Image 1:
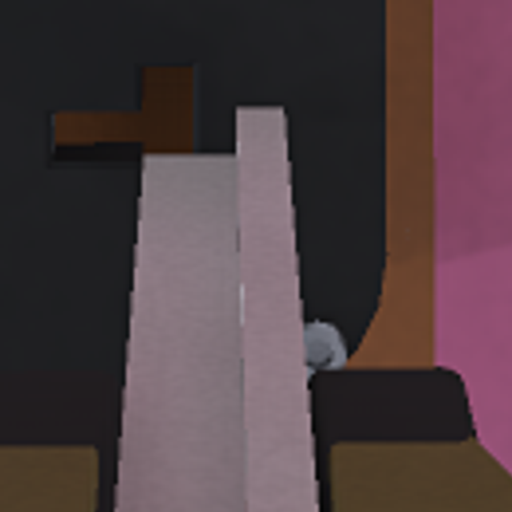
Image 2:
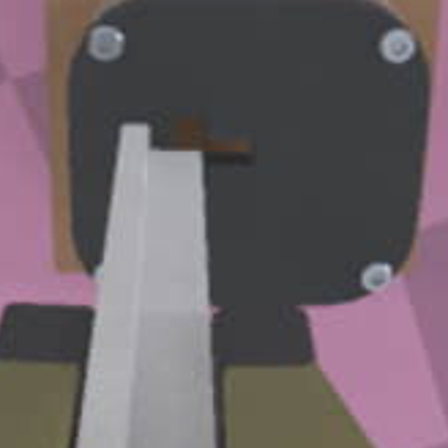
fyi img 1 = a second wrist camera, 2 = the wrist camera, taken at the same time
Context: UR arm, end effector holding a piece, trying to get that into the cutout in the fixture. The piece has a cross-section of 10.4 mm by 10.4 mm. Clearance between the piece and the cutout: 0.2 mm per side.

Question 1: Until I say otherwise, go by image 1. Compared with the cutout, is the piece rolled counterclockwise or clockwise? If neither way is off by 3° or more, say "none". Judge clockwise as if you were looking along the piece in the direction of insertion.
none
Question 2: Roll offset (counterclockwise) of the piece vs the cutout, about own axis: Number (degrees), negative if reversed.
0.0
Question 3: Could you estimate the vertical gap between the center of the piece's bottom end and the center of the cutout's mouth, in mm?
5.1
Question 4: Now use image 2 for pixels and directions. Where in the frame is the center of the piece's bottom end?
[161, 160]
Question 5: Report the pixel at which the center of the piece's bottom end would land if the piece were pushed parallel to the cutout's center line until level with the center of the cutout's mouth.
[162, 145]
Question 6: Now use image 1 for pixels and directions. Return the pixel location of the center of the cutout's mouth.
[122, 138]
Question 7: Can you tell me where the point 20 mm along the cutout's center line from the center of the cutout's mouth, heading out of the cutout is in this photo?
[112, 234]
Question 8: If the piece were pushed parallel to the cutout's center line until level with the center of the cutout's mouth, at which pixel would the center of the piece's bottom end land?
[214, 152]
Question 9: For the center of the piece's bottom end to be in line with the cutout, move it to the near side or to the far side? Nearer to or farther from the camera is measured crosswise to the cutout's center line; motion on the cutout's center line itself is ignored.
near side
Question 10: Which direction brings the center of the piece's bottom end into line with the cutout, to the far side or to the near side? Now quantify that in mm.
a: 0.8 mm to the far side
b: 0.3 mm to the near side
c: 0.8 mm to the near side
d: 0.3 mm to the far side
c
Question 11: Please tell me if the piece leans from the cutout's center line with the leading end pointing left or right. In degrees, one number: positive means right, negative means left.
0.2
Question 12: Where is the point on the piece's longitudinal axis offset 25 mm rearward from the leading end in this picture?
[214, 311]
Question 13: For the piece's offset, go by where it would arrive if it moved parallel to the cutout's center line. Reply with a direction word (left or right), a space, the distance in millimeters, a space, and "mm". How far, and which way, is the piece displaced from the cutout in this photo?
right 7.1 mm
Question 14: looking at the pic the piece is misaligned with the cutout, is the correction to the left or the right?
to the left
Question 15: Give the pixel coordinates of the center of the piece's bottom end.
[214, 175]
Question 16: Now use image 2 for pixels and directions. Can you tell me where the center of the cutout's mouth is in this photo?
[212, 153]
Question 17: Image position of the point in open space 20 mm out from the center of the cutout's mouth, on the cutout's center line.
[217, 220]
